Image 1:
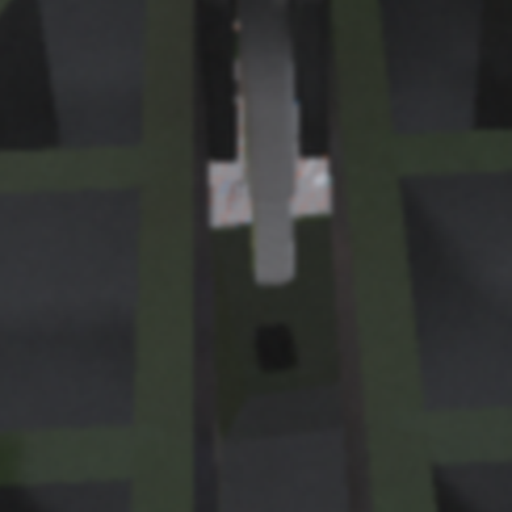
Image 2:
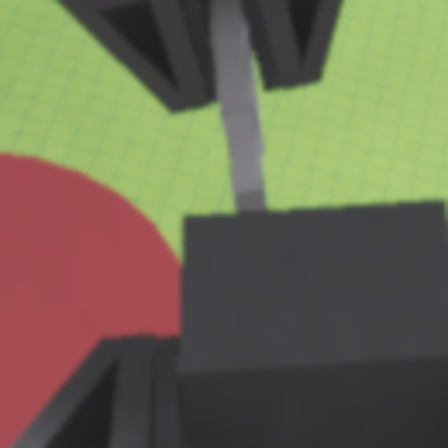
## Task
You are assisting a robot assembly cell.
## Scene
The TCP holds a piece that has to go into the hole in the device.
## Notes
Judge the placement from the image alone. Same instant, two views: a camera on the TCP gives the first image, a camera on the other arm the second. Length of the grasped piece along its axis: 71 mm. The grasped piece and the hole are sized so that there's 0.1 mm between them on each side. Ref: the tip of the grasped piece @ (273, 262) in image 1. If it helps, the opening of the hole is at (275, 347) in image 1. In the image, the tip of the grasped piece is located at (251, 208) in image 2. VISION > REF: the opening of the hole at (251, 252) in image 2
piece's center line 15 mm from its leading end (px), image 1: (268, 139)
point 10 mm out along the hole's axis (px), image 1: (279, 275)
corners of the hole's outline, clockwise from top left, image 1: (250, 327), (289, 322), (299, 368), (260, 373)
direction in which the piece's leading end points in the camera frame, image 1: [0.01, 0.70, 0.72]
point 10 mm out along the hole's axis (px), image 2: (249, 181)
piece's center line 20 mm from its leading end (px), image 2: (237, 86)
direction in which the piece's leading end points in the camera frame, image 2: [0.12, 0.70, -0.70]
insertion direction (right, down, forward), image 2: [0.07, 0.72, -0.69]
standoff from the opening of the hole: 9 mm
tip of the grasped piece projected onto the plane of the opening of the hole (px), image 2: (252, 270)
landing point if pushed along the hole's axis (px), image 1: (269, 326)
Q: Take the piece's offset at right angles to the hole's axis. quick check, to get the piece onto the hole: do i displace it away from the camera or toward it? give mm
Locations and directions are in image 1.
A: toward the camera, 2 mm
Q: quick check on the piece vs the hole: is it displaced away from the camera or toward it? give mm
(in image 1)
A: away from the camera, 2 mm
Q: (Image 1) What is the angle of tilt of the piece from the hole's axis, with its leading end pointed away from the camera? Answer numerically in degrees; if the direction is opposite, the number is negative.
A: 0
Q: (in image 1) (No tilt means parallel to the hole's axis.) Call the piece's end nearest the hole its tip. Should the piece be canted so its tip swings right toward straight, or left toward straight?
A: Left
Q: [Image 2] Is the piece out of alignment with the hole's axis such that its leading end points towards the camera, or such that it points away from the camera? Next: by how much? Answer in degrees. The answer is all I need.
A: 1° towards
